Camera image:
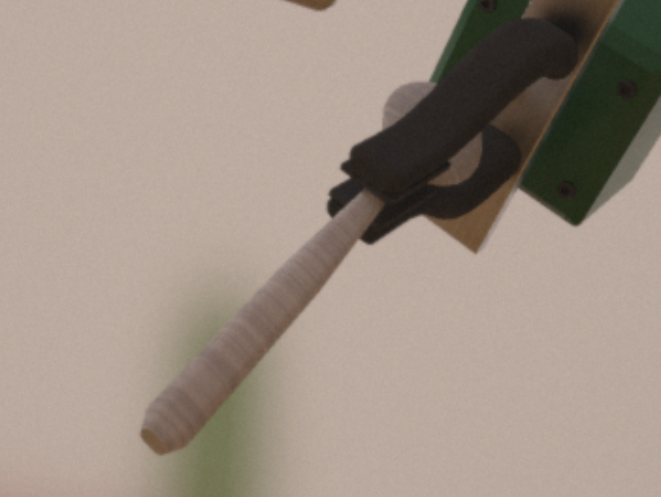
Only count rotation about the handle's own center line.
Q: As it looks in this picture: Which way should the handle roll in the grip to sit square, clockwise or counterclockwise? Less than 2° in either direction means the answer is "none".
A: counterclockwise
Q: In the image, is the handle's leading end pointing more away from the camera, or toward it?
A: toward
